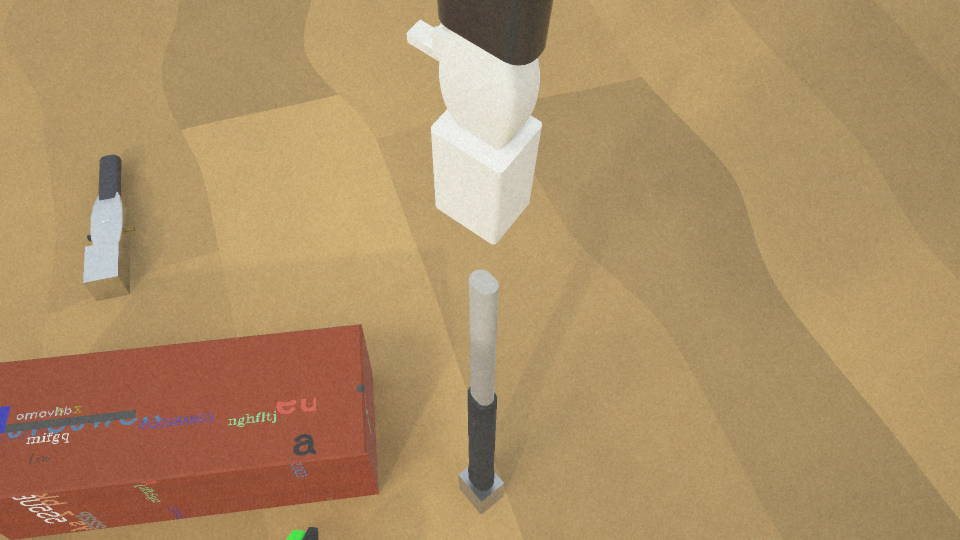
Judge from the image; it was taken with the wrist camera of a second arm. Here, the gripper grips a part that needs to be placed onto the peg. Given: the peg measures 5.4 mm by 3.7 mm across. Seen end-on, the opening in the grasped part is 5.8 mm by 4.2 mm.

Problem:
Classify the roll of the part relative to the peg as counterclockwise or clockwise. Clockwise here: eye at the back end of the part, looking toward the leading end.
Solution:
Counterclockwise
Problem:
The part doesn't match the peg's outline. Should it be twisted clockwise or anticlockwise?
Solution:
clockwise
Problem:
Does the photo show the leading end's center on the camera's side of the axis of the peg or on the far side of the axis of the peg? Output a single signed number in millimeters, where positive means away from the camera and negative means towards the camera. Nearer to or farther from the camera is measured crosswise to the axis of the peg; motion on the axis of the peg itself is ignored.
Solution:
+3.0
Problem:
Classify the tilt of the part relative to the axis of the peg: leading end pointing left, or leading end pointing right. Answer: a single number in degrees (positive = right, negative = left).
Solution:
-1
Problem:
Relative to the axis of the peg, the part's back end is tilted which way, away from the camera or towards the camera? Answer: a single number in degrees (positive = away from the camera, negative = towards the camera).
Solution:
-12
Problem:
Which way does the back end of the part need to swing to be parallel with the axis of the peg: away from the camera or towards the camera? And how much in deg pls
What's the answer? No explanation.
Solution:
Away, 12°
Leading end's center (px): (482, 204)
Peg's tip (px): (483, 281)
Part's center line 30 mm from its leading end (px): (489, 72)
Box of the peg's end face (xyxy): [469, 269, 498, 294]
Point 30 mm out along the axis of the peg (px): (485, 148)
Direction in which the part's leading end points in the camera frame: [-0.02, 0.42, 0.91]
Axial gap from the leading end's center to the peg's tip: 15.5 mm
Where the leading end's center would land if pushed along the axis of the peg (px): (482, 266)
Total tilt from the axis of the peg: 12°
